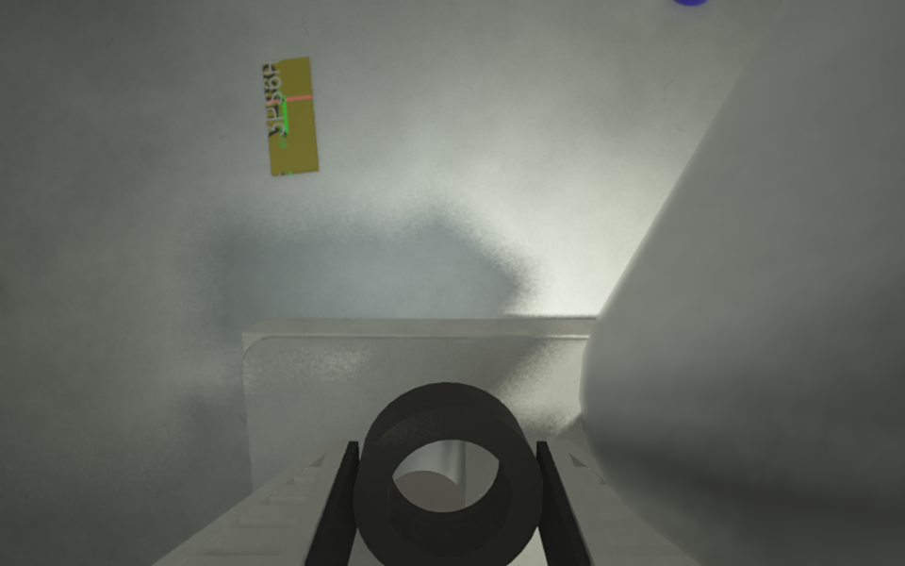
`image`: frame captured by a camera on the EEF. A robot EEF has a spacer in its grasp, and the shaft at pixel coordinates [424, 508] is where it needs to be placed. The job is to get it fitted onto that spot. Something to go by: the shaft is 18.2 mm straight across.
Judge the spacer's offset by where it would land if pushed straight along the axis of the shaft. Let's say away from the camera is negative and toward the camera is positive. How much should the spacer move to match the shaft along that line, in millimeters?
-18.4 mm

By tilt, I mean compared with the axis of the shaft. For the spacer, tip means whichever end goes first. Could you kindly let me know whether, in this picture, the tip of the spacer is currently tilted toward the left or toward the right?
The tip is tilted toward the left.

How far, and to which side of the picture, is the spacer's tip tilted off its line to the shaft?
5° to the left

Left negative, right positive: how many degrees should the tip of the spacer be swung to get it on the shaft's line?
5°

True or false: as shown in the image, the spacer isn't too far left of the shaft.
True

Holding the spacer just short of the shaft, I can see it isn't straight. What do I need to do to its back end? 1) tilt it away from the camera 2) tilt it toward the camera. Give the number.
1

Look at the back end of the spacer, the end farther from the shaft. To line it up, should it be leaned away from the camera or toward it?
Away

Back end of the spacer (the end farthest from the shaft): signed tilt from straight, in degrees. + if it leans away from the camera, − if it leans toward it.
-4°
